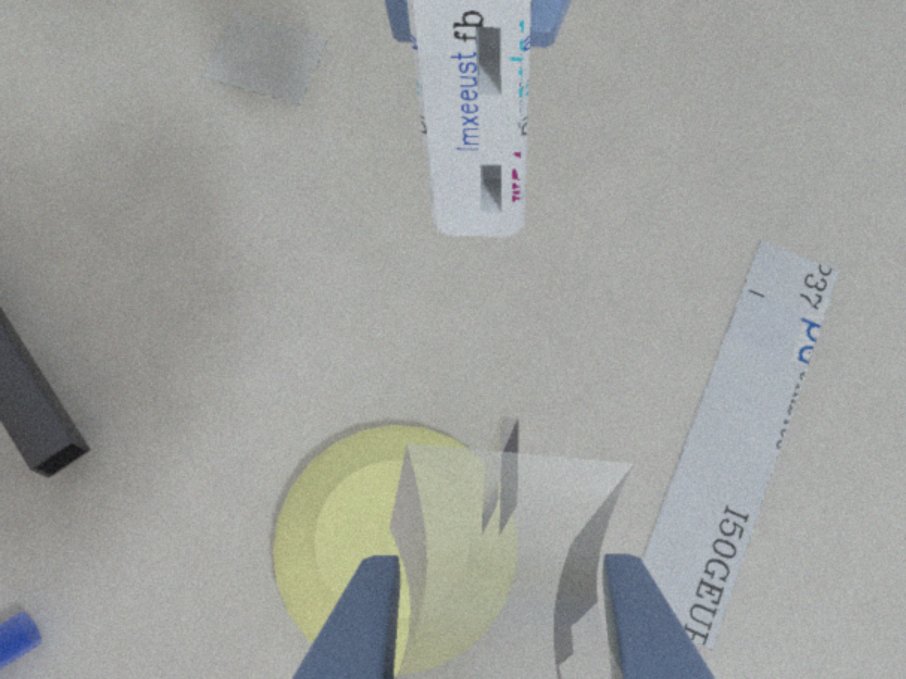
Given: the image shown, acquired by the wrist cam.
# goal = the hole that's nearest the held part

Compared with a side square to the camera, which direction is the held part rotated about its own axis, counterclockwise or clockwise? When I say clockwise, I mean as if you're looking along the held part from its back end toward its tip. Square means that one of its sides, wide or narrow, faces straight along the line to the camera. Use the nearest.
clockwise
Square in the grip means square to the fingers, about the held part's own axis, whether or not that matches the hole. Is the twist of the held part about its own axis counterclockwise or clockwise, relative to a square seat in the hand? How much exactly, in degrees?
10° clockwise
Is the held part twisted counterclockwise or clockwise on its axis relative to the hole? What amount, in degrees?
10° clockwise
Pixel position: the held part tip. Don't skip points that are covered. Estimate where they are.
[501, 436]
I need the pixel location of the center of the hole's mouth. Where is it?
[488, 62]
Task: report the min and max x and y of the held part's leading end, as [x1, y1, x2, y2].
[485, 415, 518, 454]
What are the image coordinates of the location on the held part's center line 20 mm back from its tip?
[496, 582]
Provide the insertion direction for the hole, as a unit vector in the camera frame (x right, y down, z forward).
[0.04, -0.87, 0.50]
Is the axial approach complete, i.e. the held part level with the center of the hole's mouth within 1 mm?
no
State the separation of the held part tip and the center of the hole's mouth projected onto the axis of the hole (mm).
69.6
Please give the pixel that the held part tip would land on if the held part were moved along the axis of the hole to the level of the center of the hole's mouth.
[512, 65]
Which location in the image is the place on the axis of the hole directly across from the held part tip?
[471, 433]
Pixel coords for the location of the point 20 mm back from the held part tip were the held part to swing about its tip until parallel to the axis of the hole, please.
[496, 582]
